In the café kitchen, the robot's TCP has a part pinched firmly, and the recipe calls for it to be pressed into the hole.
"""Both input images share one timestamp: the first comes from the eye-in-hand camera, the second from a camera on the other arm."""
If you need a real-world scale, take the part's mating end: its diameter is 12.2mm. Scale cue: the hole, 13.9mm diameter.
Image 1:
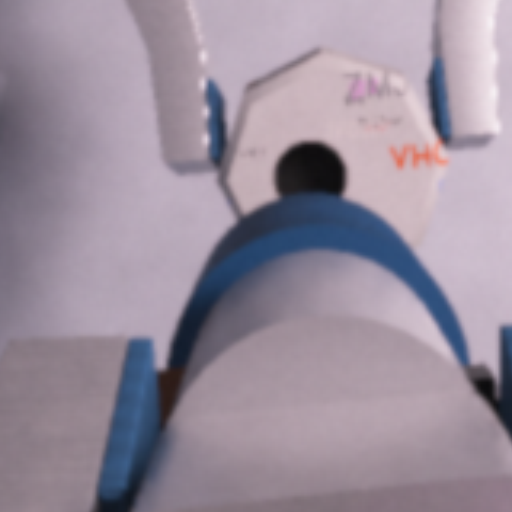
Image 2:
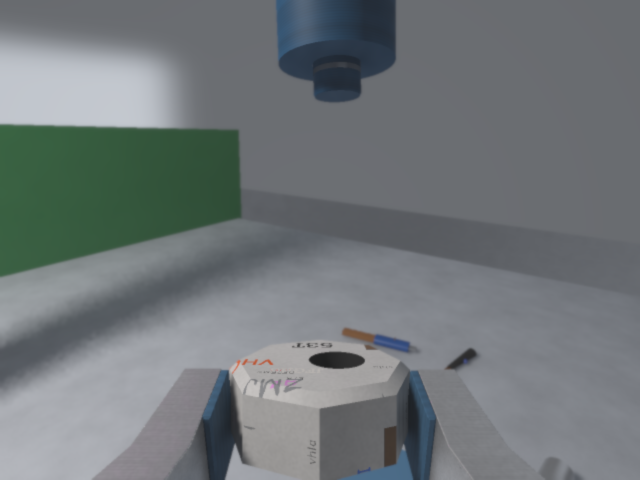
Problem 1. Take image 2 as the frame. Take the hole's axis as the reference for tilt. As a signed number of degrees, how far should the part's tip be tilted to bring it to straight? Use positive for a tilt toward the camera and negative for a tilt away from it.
+7°
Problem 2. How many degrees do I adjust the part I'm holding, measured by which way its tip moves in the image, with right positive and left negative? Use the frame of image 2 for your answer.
-2°
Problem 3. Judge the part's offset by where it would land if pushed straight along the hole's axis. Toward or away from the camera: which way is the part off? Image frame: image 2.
Away from the camera
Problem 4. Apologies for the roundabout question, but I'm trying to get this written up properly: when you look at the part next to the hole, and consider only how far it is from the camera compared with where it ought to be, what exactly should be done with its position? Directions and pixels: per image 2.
Move it closer to the camera
